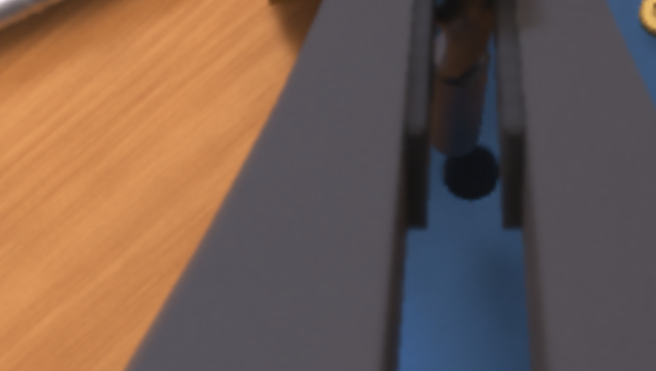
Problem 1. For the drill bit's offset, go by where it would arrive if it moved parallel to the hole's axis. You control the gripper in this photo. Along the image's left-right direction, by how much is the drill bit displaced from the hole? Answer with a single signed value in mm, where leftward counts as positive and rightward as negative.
+2 mm
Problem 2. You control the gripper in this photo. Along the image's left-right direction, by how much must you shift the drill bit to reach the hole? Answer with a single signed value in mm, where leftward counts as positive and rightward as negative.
-2 mm
